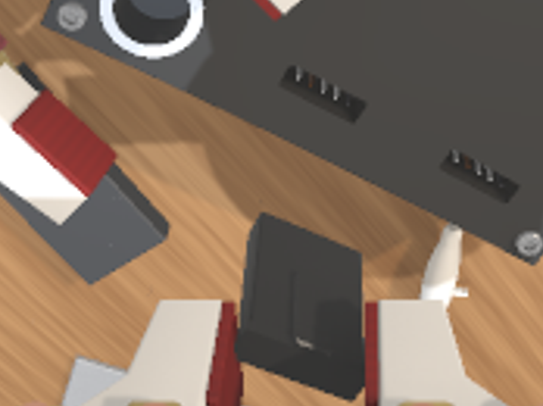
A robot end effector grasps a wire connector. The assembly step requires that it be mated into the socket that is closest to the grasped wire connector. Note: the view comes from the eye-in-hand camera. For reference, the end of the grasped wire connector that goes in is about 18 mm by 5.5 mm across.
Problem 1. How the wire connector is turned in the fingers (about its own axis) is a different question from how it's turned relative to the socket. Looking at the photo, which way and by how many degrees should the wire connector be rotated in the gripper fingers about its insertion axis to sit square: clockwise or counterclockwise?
counterclockwise, 29°
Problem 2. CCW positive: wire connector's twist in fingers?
-29°
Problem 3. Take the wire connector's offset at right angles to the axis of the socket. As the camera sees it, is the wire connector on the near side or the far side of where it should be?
the near side
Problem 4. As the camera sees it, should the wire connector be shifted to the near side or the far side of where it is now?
the far side
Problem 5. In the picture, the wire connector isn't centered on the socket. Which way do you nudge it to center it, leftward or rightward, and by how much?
Rightward, 1.4 mm
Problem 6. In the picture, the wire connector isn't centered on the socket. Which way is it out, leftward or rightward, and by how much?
Leftward, 1.4 mm
